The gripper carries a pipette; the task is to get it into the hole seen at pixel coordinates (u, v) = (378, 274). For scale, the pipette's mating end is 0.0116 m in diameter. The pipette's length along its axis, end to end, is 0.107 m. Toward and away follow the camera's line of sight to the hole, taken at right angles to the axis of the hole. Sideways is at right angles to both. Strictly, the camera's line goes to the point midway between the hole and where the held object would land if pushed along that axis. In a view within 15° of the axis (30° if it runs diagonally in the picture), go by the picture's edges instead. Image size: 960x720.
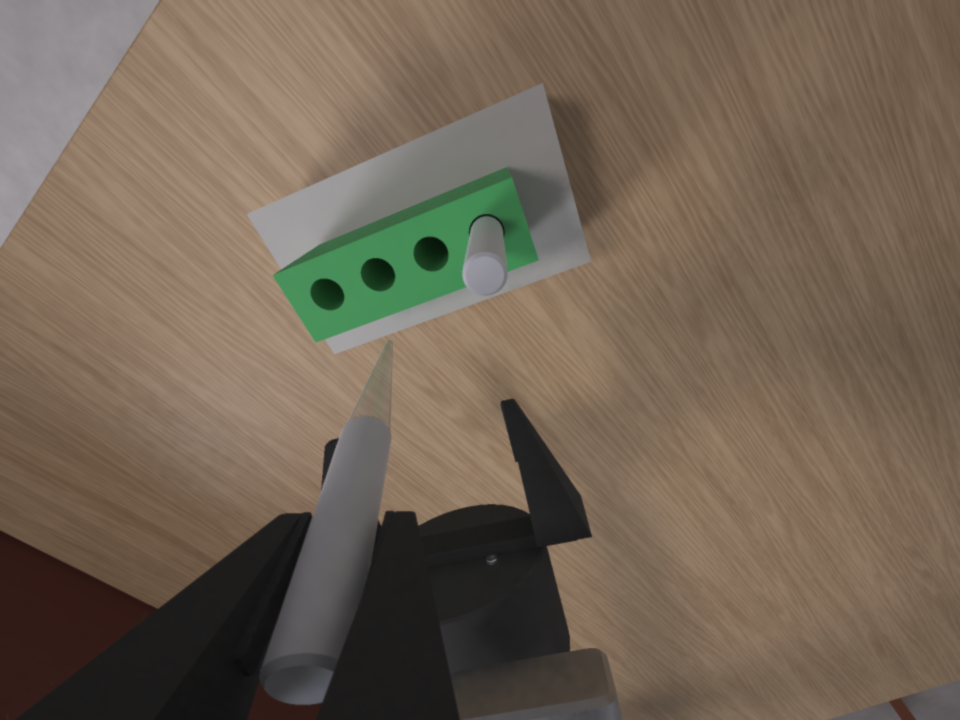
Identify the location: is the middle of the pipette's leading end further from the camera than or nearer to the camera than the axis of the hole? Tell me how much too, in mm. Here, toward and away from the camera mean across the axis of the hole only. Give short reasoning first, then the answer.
Tip at (390, 342), hole at (378, 274)
Gap along the axis ≈ 29.3 mm
Pushed straight in, it lands at (404, 312)
Its miss has a component of 17.6 px further from the camera
Scale that way ≈ 2.24 px/mm
Offset = 17.6 / 2.24 = 7.9 mm
So: further, 7.9 mm

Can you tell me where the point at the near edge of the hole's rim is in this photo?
(386, 260)

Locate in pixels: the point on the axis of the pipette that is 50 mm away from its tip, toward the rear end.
(368, 429)

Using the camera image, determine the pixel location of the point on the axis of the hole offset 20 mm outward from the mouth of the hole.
(364, 291)
